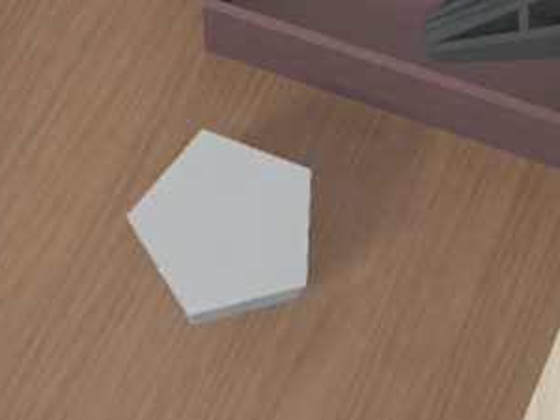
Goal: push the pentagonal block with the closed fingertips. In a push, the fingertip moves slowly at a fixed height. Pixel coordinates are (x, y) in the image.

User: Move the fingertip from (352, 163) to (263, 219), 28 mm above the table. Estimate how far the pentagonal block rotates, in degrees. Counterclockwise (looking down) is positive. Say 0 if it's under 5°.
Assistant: 0
